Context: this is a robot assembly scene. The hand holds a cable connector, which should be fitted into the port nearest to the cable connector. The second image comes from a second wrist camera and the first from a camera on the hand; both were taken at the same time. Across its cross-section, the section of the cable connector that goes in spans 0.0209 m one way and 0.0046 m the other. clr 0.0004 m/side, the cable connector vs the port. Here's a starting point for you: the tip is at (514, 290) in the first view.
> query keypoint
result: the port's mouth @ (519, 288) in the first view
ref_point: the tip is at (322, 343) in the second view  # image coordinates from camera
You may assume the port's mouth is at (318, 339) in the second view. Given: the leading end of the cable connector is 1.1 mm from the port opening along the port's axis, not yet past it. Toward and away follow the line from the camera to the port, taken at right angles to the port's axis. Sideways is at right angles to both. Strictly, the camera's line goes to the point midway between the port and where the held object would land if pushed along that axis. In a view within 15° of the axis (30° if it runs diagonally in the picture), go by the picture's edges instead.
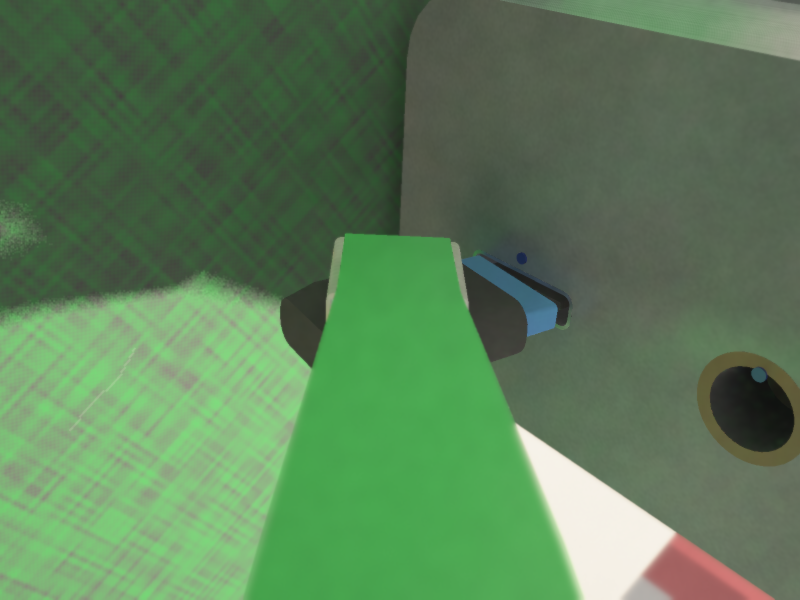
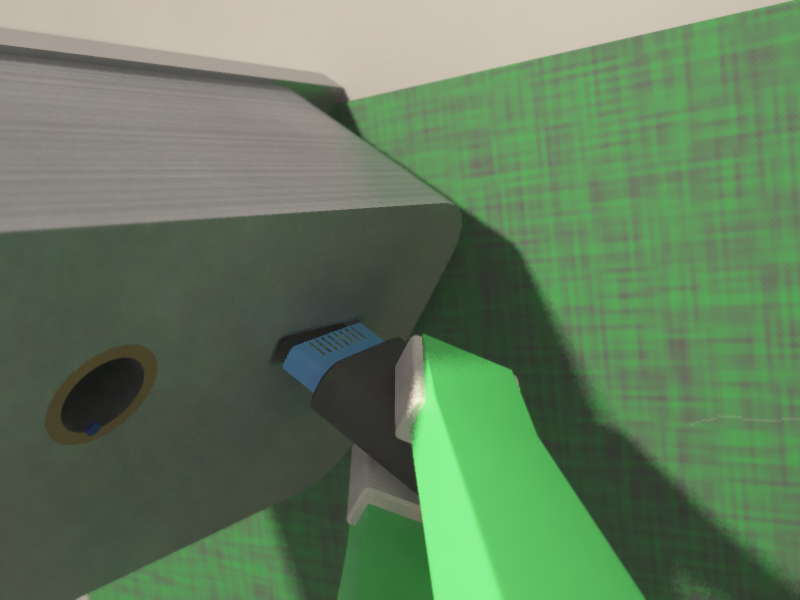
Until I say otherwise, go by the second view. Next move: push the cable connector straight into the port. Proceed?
No. Tilt the cable connector's tail end 3 deg down in the image and 5 deg towards the camera, pivoting on its tip. Then guide it straight in.
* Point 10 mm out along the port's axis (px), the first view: (475, 303)
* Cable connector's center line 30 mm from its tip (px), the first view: (358, 333)
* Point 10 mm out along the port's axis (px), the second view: (360, 375)
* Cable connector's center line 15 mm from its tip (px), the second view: (391, 396)
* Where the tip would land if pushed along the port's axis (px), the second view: (318, 339)
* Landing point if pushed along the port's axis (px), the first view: (519, 288)
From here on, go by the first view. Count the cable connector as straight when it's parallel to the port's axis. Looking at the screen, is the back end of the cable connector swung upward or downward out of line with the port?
upward
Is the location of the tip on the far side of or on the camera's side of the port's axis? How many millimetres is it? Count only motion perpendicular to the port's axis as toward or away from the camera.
Camera's side, 0.1 mm
